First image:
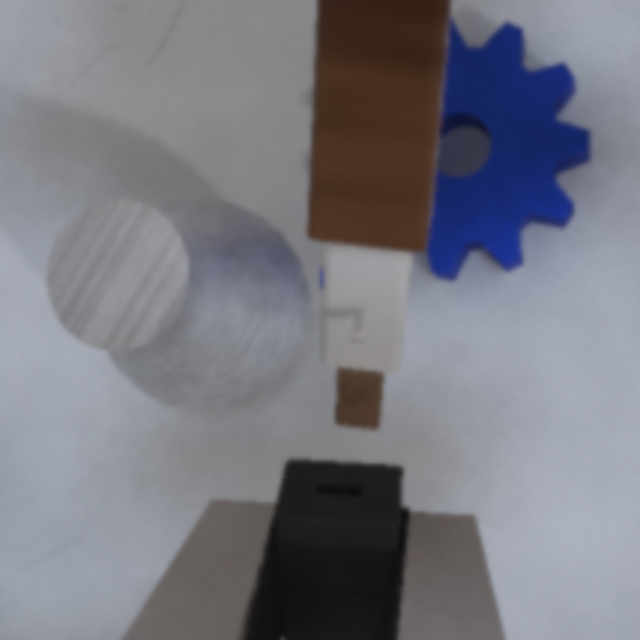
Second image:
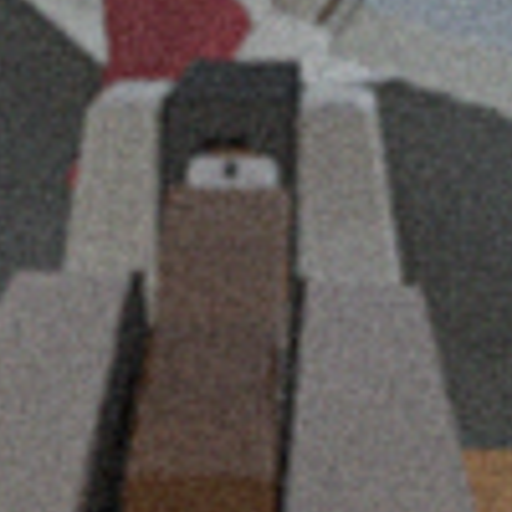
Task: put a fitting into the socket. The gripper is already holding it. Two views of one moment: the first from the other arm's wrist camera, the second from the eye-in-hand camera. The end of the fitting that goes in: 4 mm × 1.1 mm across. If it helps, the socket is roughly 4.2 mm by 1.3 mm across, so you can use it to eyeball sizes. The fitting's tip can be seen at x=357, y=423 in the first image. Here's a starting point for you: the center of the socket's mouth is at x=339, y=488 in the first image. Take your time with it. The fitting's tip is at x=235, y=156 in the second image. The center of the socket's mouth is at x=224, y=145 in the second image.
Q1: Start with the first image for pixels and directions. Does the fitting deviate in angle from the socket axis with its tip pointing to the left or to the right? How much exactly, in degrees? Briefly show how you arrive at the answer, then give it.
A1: Tip at x=357, y=423
30 mm back along its center line: x=379, y=109
If it were straight, that would be at x=354, y=95
The difference has a component of 23.6 px to the right
At about 14.3 px/mm, that's 23.6 / 14.3 = 1.7 mm
Its back end leans asin(1.7 / 30) = 3° that way, so its tip points to the left
Final answer: left, 3°
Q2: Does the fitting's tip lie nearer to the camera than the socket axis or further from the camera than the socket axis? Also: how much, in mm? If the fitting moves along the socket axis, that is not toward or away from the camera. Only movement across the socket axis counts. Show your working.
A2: The first image: tip at x=357, y=423, socket at x=339, y=488
The second image: tip at x=235, y=156, socket at x=224, y=145
Let g be the gap along the axis, d the offset away from the first image's camera, and s the offset to the right in the first image
s ≈ 1.7 mm
In the first image it looks 5.8 mm out along the axis: 0.73 g + 0.68 d - 0.01 s = 5.8
In the second image it looks 0.5 mm out along the axis: 0.22 g - 0.83 d - 0.51 s = 0.5
Solving: g = 7.6 mm, d = 0.4 mm
Final answer: further, 0.4 mm
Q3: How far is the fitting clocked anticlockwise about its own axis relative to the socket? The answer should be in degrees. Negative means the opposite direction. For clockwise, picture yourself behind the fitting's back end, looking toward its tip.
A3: -1
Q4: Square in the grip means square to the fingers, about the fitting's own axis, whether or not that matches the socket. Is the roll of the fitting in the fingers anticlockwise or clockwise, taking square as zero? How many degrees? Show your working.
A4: Across its tip, its midline runs from x=335, y=421 to x=379, y=426
Square in the fingers, that would run from x=335, y=421 to x=379, y=426
So it's rolled about 0°
Final answer: 0°
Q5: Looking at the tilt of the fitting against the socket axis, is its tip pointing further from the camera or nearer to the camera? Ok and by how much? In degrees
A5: further, 4°
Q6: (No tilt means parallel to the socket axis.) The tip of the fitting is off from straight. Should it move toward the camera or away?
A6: toward
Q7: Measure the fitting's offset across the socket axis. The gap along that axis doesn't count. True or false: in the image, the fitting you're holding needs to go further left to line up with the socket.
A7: True
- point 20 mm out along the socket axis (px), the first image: x=335, y=308
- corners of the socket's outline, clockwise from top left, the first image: x=318, y=482, x=362, y=485, x=361, y=495, x=316, y=492
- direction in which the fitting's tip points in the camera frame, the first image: [-0.09, 0.72, 0.69]
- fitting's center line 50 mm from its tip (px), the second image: x=212, y=393
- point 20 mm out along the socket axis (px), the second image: x=200, y=196
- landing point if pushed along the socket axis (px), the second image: x=242, y=139
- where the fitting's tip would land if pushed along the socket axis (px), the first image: x=357, y=486
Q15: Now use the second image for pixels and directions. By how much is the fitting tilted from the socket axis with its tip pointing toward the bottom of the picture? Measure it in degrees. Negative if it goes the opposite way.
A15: -4
